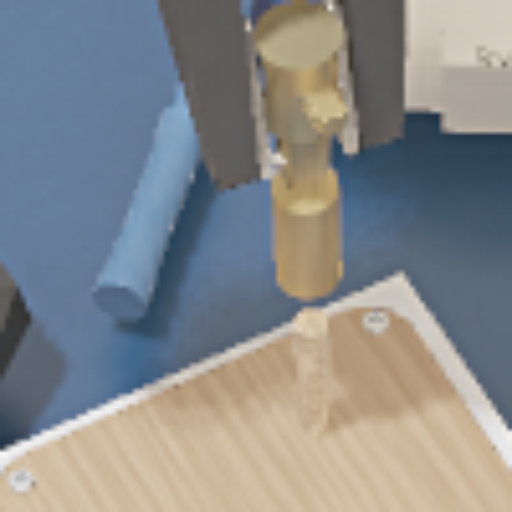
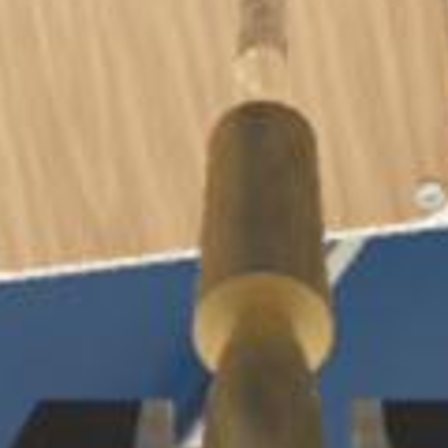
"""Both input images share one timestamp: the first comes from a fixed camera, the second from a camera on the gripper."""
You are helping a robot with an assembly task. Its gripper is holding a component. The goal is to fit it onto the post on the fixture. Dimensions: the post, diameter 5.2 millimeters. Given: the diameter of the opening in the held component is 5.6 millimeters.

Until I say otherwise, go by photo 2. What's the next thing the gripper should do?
It's lined up and straight, so push it straight on.
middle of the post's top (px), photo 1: [311, 322]
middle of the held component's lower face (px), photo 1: [308, 273]
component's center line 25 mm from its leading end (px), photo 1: [304, 171]
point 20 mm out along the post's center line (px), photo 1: [307, 243]
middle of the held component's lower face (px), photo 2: [262, 146]
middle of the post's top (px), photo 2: [262, 69]
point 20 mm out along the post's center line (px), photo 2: [262, 201]
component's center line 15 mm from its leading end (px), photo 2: [262, 267]
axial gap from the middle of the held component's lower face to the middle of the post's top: 12.6 mm
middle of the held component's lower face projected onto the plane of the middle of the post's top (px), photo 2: [262, 69]
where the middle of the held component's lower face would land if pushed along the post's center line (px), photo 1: [311, 322]
